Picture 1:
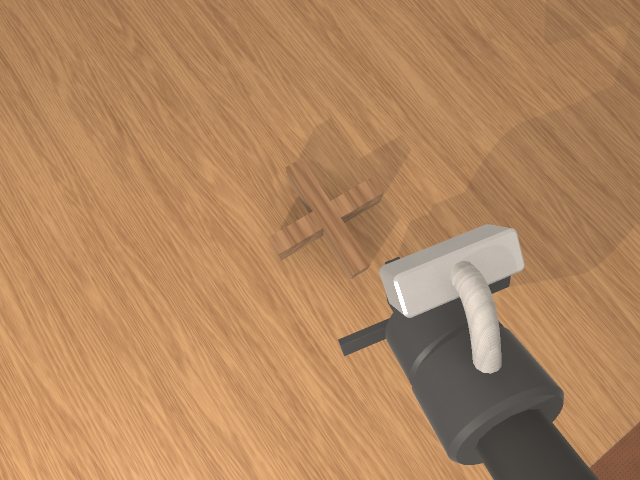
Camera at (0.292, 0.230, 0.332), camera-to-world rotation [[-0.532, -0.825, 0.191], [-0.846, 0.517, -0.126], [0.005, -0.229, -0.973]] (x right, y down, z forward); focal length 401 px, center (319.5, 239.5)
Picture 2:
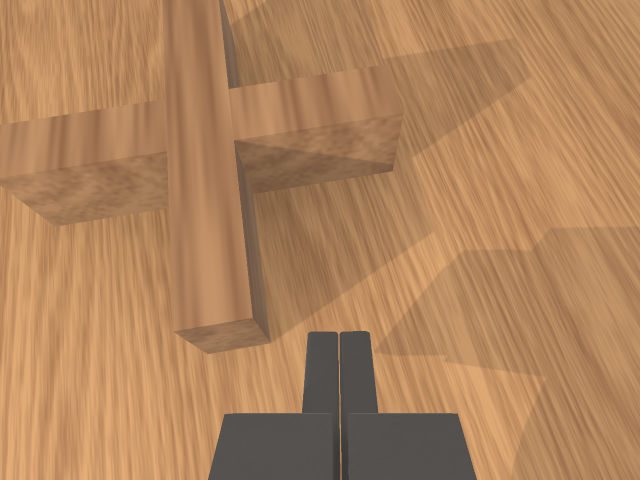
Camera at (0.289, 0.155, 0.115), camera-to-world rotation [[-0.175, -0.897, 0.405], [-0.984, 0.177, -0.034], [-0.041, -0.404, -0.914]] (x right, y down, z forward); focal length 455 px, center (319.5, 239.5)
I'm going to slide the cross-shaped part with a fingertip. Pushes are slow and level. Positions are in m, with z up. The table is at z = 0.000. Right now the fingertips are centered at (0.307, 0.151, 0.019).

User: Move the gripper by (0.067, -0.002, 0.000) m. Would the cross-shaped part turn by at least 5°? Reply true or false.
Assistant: true

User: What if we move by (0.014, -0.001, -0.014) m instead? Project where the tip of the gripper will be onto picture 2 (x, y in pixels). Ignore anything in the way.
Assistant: (332, 303)

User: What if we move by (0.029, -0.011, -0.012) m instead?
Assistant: (359, 239)
